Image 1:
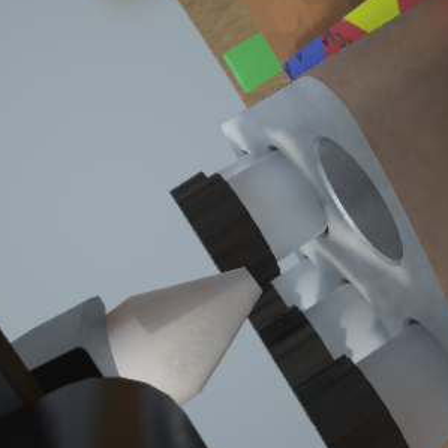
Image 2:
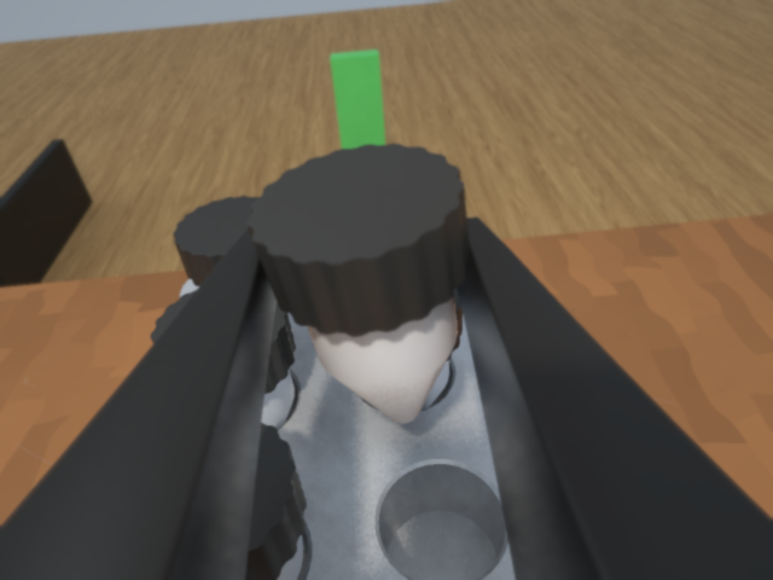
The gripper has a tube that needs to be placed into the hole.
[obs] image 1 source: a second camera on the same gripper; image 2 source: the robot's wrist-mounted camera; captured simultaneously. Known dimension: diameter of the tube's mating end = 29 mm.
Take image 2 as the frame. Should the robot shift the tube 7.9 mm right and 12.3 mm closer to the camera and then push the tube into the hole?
No. Tilt the tube's tail end 6 degrees right, pivoting on its tip. Then make that move, and push it straight in.
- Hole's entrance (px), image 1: (356, 201)
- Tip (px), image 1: (253, 278)
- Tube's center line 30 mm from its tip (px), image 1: (153, 353)
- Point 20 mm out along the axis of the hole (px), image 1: (281, 252)
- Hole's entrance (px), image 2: (441, 518)
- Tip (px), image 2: (404, 410)
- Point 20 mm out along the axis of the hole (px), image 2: (441, 474)
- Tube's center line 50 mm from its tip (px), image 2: (363, 237)
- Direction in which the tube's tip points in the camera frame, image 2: [0.17, 0.75, 0.63]
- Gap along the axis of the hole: 27.1 mm
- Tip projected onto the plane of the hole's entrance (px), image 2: (408, 473)
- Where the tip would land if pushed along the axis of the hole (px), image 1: (346, 217)

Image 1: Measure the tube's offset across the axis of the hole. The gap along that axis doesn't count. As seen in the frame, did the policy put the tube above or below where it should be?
Below

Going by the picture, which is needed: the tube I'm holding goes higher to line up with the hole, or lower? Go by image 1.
higher

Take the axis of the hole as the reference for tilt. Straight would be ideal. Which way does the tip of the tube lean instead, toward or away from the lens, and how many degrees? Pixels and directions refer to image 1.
Toward the lens, 2°

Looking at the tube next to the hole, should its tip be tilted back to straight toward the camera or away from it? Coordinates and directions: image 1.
Its tip should be tilted back away from the camera.
